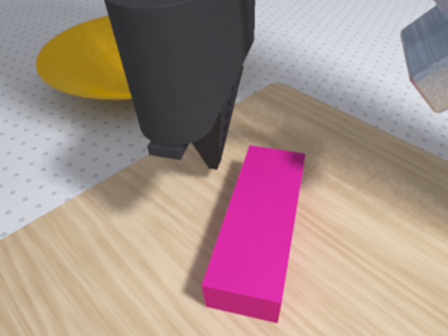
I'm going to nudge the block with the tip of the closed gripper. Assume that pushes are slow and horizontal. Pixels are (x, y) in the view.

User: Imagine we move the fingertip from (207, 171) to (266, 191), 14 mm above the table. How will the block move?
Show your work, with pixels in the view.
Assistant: In the view, it goes mostly right.
The center of mass is at (261, 221).
The push's line passes above the center of mass.
Pushing right, above the center of mass, turns it clockwise.
Answer: It slides, and turns clockwise by about 20° (seen from above).
